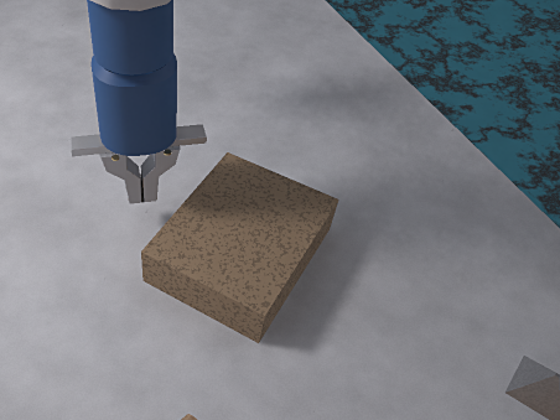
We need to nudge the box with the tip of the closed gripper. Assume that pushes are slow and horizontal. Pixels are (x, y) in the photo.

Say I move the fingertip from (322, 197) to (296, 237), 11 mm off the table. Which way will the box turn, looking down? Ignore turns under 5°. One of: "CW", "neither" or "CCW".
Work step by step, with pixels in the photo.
In the photo, it goes mostly down.
The center of mass is at (241, 239). Projected to the push's height, it's at (240, 245).
The push's line passes right of the center of mass.
Pushing down, right of the center of mass, turns it clockwise.
Answer: CW
